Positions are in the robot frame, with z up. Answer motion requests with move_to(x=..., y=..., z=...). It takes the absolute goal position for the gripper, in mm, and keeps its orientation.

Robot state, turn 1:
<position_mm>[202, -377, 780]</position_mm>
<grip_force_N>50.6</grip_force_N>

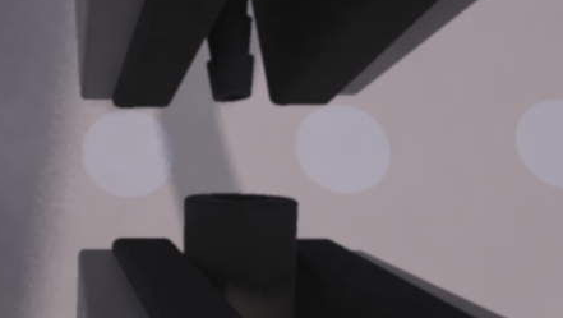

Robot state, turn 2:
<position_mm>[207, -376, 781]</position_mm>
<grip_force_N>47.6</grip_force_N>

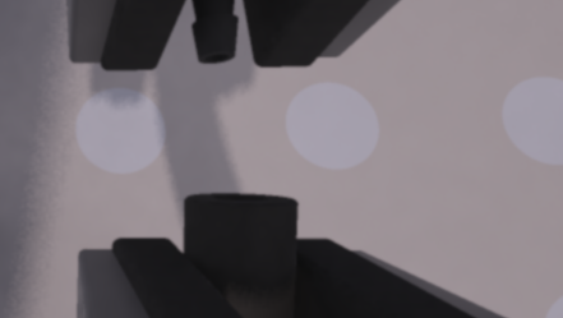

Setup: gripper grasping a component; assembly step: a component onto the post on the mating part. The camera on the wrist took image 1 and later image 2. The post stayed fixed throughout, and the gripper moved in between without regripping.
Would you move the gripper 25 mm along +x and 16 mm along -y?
move_to(x=232, y=-392, z=781)
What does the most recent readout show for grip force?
47.6 N
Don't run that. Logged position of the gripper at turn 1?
[202, -377, 780]
